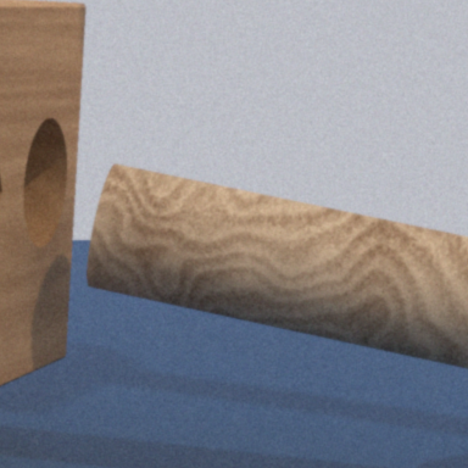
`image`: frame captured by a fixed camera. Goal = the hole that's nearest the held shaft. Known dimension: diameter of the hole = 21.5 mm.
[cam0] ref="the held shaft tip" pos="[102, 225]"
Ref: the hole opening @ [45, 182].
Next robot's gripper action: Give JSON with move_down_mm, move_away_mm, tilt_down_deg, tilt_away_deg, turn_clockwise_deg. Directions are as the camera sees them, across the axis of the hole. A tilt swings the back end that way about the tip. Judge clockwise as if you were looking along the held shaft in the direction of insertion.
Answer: {"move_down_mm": -6.2, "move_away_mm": -0.9, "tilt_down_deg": -7, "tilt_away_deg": -9, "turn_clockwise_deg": 0}
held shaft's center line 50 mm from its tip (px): [401, 288]
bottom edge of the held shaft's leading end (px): [90, 286]
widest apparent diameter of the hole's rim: 129 px
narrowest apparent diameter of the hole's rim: 42 px
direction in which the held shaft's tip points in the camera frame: [-0.96, -0.21, 0.16]
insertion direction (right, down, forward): [-0.94, -0.11, 0.32]
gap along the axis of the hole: 10 mm
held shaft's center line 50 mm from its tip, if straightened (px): [402, 254]
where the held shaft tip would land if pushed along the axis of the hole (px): [44, 219]
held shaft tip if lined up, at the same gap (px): [104, 187]
